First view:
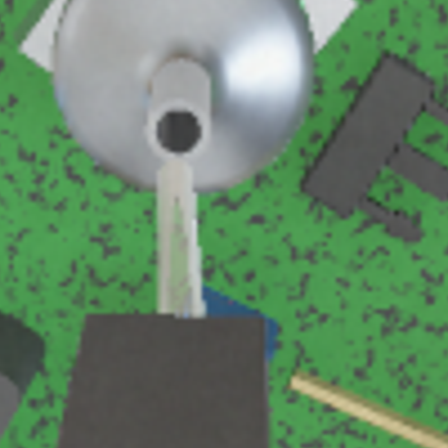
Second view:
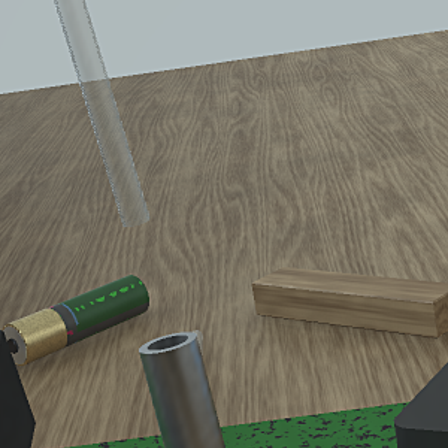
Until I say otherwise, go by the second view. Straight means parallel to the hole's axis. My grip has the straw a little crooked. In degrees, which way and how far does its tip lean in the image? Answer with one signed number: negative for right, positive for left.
-2.3°

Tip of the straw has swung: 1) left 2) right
2

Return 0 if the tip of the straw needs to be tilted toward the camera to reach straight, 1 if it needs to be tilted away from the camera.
0
